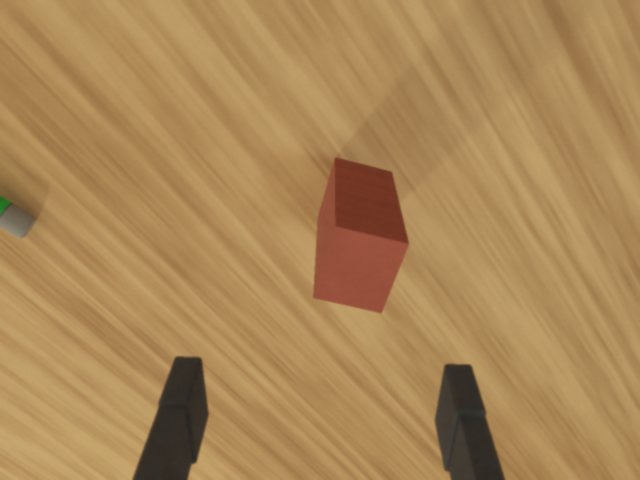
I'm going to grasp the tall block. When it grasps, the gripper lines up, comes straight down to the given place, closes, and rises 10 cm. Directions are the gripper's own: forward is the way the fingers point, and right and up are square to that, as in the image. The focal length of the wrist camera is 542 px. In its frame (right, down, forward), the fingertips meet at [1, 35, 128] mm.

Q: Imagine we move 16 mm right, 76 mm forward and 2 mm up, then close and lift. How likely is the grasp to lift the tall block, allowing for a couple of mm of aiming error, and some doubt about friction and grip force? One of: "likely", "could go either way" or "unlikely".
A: could go either way

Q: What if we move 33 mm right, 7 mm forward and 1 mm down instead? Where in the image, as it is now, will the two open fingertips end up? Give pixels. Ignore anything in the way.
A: [344, 372] and [566, 379]
